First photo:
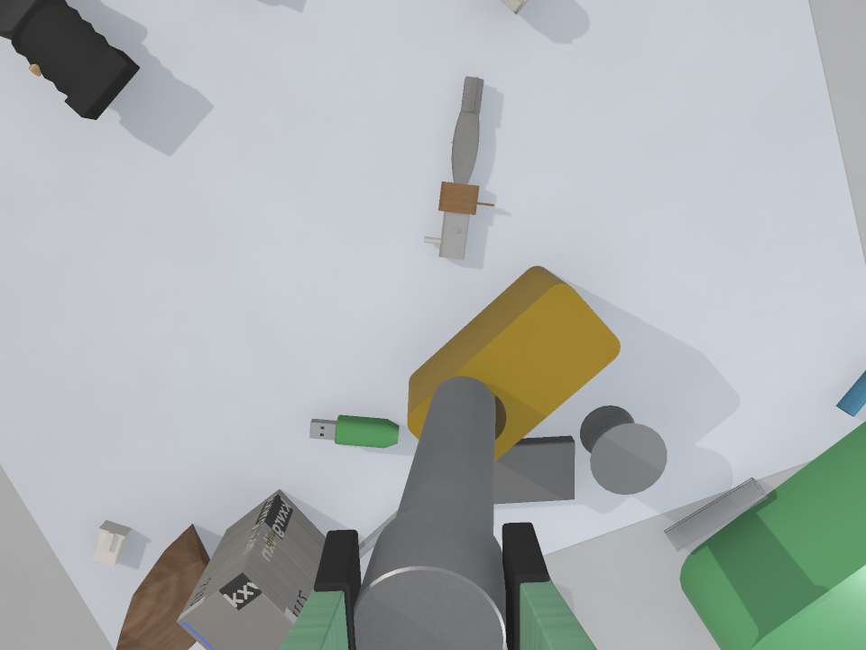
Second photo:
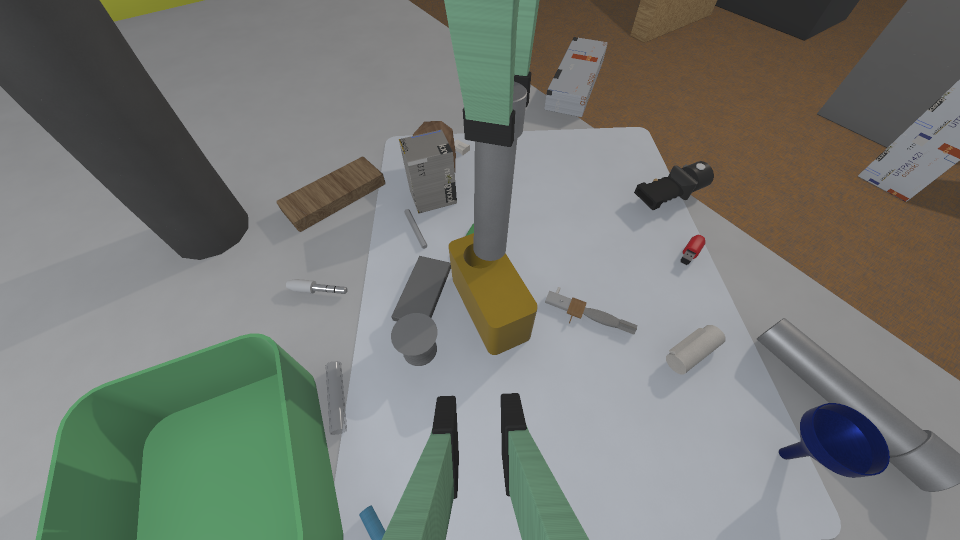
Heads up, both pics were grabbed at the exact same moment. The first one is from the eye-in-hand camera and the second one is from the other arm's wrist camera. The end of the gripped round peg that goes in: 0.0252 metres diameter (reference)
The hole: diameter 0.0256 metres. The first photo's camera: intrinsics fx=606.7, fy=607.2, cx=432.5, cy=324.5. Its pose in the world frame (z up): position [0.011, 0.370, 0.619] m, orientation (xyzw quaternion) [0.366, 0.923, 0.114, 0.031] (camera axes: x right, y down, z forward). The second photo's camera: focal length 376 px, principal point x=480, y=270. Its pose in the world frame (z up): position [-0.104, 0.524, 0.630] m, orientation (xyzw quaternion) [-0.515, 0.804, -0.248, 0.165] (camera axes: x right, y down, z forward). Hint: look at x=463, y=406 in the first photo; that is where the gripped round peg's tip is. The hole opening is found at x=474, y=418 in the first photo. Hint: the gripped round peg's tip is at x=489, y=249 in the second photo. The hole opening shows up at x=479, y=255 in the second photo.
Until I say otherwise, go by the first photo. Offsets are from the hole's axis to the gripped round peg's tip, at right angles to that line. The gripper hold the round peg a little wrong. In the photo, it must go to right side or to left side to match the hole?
Right side
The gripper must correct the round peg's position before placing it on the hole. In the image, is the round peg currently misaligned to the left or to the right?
To the left
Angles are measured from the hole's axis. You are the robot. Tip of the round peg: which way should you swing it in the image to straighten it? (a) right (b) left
b
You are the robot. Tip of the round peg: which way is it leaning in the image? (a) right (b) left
a
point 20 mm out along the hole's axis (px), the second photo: x=479, y=238
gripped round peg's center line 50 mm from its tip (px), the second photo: x=492, y=196
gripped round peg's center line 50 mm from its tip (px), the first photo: x=453, y=467
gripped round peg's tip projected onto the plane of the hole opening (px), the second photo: x=489, y=252
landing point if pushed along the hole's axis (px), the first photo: x=462, y=402
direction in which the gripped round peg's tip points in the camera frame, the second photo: [-0.02, 0.67, 0.74]
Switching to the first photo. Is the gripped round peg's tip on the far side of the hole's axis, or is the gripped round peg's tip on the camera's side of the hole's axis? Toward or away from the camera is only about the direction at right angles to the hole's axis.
camera's side
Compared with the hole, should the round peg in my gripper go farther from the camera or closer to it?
It should go farther from the camera.
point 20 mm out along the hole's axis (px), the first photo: x=479, y=439
